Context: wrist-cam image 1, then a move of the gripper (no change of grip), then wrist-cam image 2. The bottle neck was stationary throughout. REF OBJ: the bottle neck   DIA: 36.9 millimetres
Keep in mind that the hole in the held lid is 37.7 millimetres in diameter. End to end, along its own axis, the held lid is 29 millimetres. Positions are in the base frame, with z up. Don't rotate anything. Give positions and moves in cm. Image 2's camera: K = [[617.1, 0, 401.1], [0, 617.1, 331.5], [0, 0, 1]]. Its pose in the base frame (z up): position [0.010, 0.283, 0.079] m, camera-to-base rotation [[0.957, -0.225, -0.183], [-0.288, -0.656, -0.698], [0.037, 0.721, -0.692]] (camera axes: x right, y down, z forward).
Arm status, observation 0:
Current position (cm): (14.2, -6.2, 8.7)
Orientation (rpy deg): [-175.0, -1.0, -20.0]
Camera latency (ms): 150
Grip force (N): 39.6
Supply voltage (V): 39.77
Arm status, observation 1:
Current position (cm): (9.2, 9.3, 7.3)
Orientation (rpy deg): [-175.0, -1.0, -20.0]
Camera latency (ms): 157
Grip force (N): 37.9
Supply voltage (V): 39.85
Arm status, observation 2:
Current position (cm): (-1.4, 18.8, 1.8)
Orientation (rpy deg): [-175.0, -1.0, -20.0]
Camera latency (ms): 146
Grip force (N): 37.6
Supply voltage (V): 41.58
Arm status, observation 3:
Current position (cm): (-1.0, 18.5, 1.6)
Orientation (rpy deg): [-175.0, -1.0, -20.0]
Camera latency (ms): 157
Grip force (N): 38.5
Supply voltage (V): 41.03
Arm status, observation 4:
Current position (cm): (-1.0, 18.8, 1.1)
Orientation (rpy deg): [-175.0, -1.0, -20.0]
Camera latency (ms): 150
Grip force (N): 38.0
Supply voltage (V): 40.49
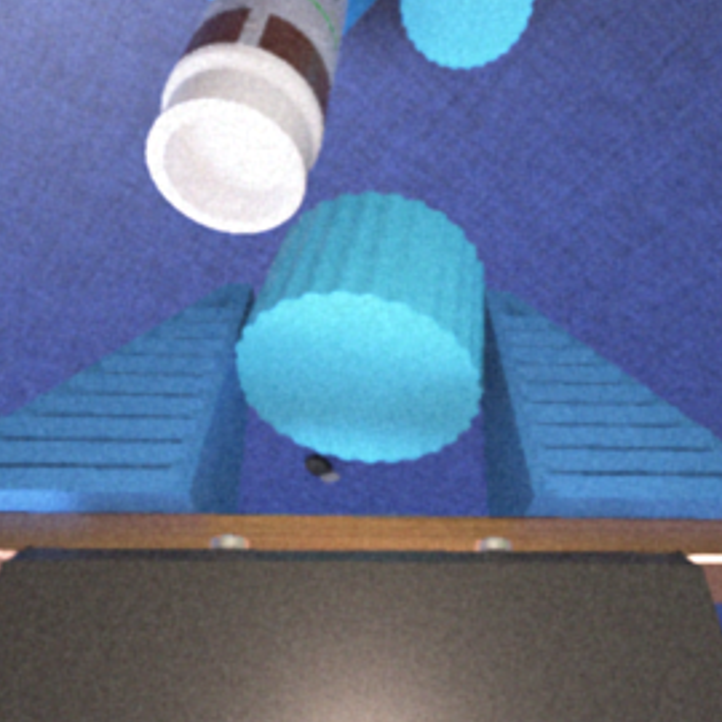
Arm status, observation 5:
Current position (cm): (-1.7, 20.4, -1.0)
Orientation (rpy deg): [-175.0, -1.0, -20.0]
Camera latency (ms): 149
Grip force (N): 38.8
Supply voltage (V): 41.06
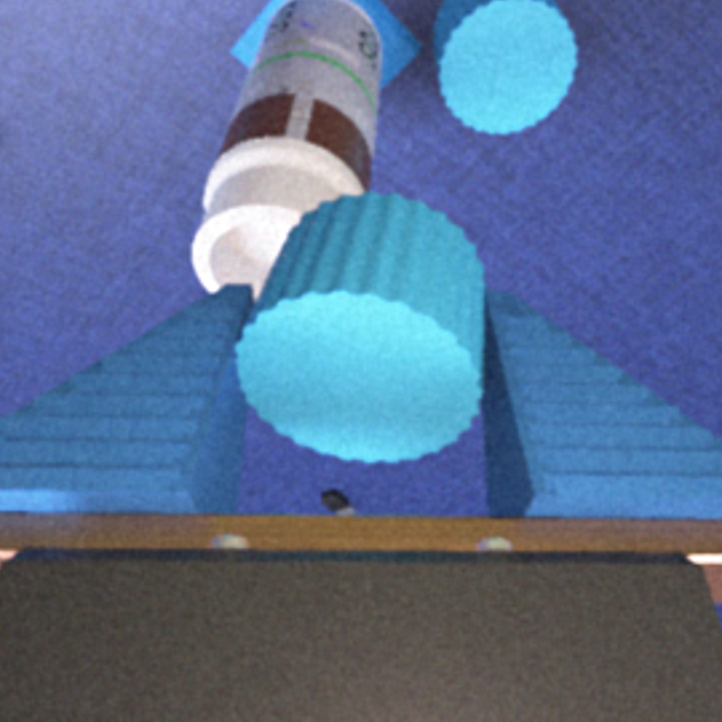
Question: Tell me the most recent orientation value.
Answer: [-175.0, -1.0, -20.0]
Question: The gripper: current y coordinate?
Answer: 20.4
